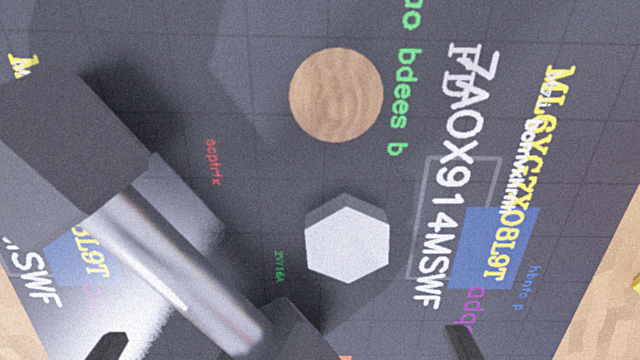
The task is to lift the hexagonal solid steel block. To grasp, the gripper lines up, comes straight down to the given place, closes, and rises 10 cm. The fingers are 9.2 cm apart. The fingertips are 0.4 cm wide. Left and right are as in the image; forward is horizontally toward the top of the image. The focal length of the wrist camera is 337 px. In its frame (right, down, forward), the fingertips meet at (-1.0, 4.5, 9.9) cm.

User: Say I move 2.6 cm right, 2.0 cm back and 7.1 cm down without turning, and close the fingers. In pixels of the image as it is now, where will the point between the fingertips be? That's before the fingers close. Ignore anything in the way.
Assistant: (350, 240)

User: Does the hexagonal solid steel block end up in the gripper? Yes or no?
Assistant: Yes

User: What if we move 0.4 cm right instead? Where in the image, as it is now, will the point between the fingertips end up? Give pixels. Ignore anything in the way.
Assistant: (298, 331)

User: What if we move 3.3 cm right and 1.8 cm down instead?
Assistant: (386, 286)
